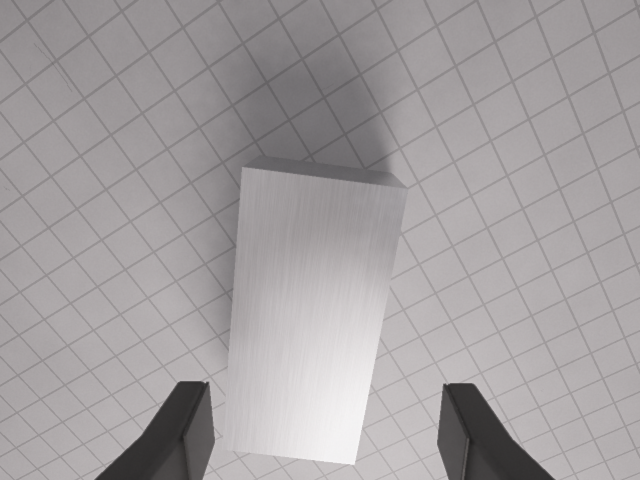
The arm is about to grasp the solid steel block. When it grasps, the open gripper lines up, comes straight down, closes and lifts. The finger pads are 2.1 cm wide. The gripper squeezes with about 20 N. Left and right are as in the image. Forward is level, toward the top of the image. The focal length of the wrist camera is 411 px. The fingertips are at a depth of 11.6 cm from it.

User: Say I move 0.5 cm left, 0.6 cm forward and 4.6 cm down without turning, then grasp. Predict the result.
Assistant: It's held firmly, and lifts cleanly.
